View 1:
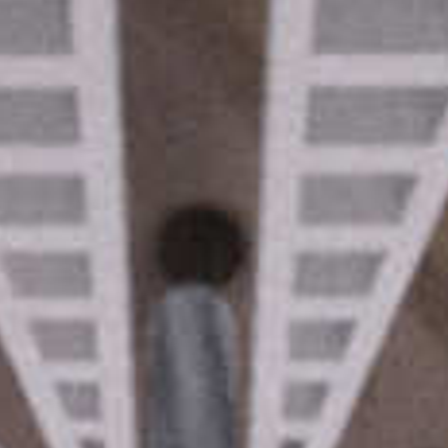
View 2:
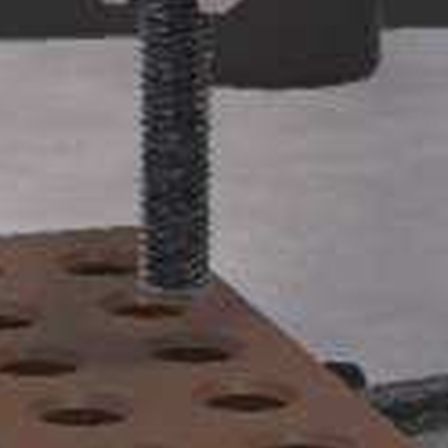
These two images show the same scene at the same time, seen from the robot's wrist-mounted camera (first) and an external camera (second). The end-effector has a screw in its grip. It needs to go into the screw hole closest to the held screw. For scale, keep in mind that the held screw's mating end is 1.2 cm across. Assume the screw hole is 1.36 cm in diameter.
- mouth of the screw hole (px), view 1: [200, 254]
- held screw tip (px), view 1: [191, 323]
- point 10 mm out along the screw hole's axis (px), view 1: [200, 282]
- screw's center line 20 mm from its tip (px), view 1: [191, 389]
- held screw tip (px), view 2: [174, 286]
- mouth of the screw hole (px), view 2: [194, 347]
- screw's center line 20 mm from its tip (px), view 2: [175, 167]
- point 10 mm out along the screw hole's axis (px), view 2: [195, 289]
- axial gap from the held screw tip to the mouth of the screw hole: 12 mm
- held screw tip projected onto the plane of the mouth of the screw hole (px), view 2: [174, 355]
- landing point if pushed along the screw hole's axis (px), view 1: [191, 290]
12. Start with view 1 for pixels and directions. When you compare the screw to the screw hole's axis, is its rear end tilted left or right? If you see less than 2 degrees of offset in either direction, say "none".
none
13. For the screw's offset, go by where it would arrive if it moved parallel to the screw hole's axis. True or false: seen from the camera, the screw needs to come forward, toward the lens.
True
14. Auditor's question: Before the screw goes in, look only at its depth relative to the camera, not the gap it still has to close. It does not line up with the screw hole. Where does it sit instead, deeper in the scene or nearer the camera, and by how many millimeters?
Deeper in the scene, 5 mm
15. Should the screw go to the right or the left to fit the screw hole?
It should go to the right.
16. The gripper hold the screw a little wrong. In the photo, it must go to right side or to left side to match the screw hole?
Right side
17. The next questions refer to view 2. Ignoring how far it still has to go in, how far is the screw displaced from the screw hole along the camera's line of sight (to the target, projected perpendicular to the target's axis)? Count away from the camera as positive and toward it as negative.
-4 mm
